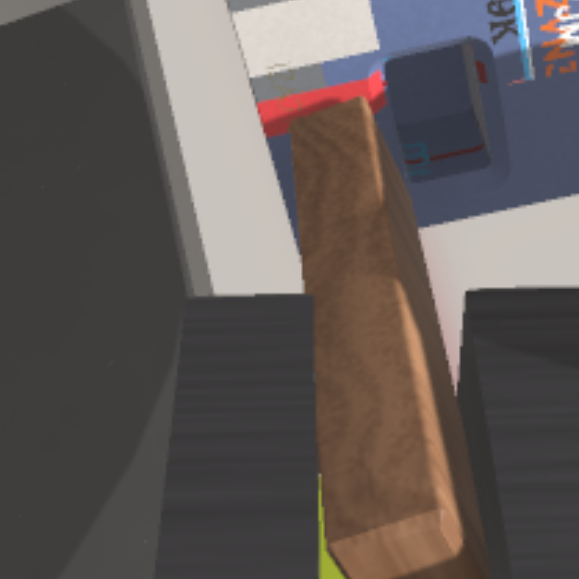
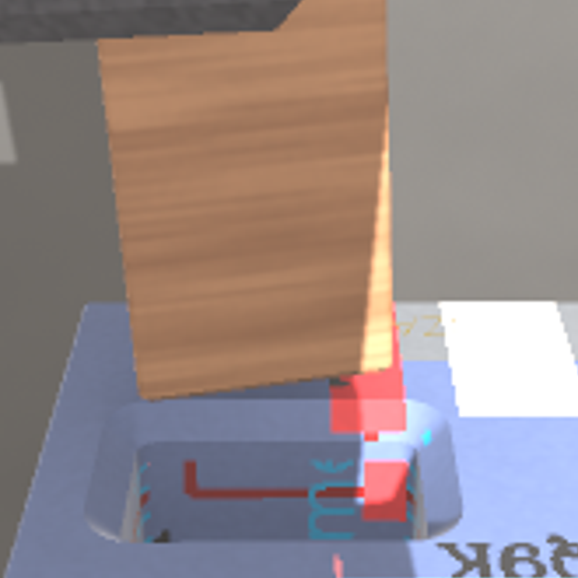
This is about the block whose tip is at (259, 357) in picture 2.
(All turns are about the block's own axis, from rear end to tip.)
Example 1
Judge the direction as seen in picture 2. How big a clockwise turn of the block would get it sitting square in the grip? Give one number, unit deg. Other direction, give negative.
20.5
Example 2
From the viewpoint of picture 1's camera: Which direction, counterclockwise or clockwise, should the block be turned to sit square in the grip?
Clockwise
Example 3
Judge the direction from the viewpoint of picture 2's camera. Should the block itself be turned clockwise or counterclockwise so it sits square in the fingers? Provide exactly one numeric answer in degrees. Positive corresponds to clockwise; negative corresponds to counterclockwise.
20.5
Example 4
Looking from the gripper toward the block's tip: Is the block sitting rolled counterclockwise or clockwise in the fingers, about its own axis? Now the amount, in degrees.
Counterclockwise, 20.5 deg
